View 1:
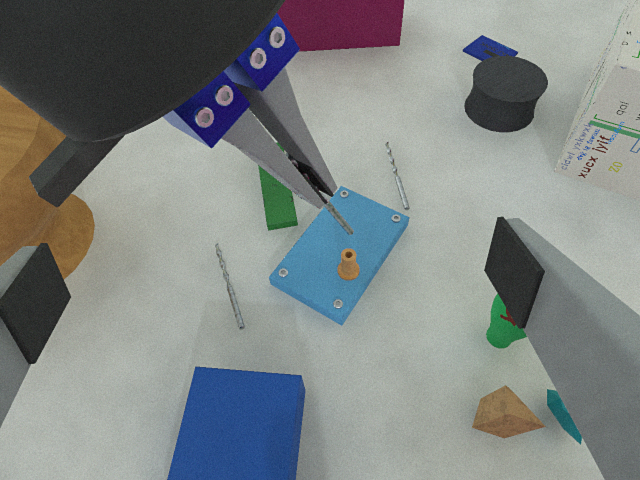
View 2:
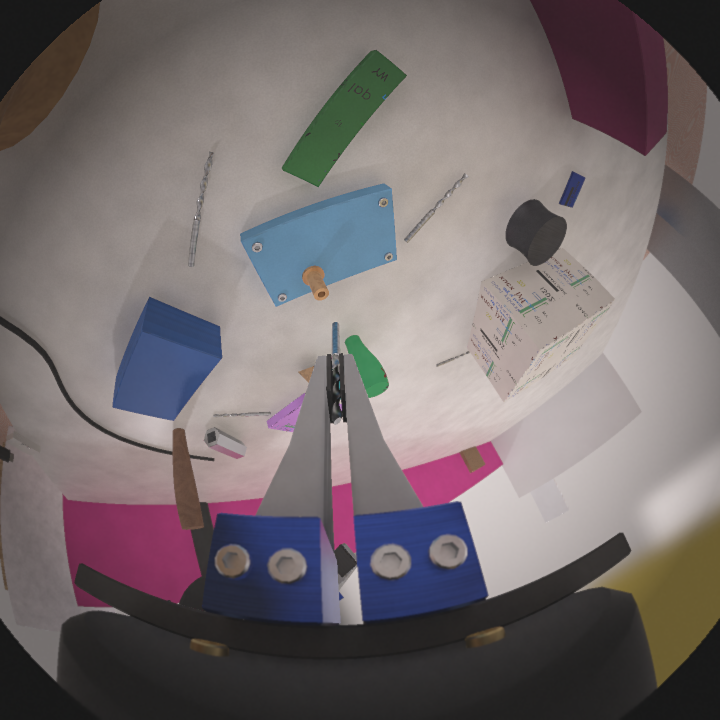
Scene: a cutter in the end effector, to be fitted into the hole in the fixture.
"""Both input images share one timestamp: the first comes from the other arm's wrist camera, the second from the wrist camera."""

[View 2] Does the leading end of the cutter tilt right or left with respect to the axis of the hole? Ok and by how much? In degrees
10.9° right
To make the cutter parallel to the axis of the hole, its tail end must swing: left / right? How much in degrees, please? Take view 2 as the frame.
10.9° right
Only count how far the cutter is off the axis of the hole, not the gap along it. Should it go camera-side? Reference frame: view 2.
Yes.
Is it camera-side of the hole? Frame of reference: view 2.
No.
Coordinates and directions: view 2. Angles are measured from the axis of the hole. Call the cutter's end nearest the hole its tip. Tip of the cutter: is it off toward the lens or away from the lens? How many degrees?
Away from the lens, 24.0°
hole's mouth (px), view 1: (348, 254)
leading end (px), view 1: (350, 232)
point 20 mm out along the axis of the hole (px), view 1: (348, 231)
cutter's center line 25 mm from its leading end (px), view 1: (324, 200)
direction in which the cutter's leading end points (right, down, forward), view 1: [0.48, 0.51, 0.71]
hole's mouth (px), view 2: (321, 294)
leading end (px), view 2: (335, 324)
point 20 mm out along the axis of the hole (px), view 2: (335, 324)
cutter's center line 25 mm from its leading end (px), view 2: (336, 359)
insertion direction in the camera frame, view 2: [-0.37, -0.77, 0.52]
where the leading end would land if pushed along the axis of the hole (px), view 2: (322, 295)
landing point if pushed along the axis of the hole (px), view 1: (350, 255)
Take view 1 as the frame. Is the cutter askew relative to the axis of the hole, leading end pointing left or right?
right
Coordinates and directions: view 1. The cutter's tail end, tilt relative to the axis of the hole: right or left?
left
